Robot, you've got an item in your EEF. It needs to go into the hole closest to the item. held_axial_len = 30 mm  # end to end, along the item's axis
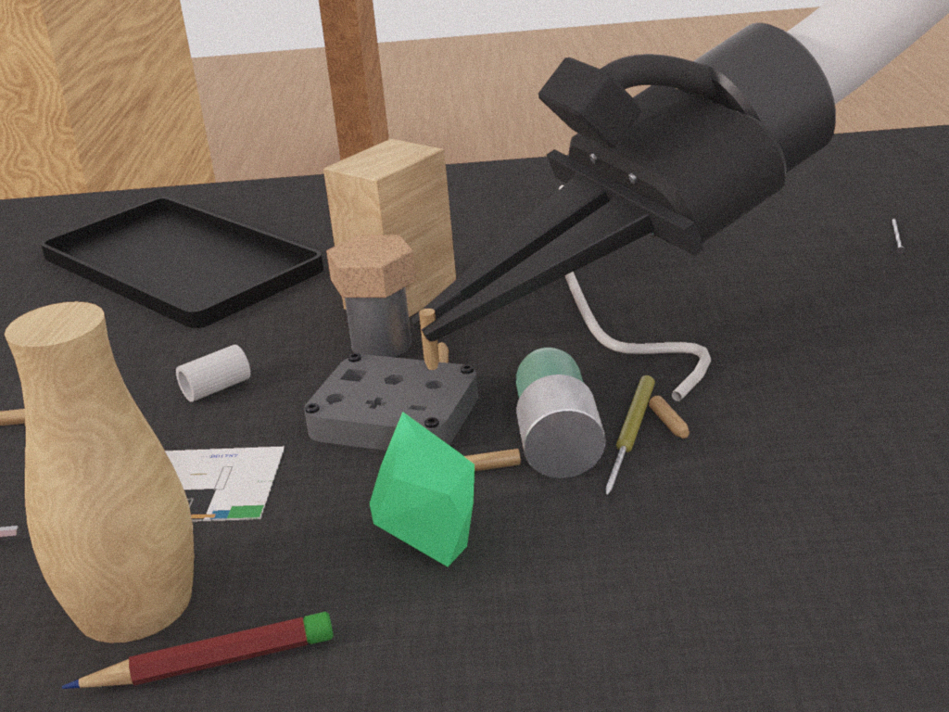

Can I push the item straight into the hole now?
Yes. It's lined up and straight, so slide it straight in.
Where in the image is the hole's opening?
[434, 383]
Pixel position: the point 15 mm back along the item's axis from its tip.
[429, 339]
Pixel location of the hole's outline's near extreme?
[435, 388]
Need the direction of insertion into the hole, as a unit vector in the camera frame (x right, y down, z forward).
[0.08, 0.87, 0.49]
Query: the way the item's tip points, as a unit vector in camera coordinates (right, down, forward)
[0.07, 0.87, 0.49]
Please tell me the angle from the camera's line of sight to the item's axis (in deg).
60
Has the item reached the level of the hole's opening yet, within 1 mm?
No
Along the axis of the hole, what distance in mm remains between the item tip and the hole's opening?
9 mm
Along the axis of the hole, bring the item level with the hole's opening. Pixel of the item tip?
[434, 384]
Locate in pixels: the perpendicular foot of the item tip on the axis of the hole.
[432, 367]
